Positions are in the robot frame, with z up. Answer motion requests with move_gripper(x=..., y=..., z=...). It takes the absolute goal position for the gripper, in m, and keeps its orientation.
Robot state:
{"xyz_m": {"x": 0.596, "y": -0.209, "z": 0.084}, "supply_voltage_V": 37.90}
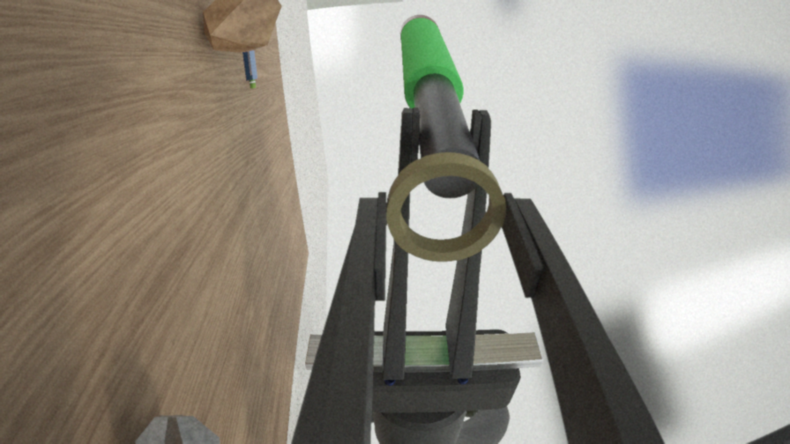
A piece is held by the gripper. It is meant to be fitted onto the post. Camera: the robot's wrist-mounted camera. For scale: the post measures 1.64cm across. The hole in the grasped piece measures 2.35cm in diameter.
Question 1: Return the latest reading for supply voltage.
37.90 V
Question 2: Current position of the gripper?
{"x": 0.596, "y": -0.209, "z": 0.084}
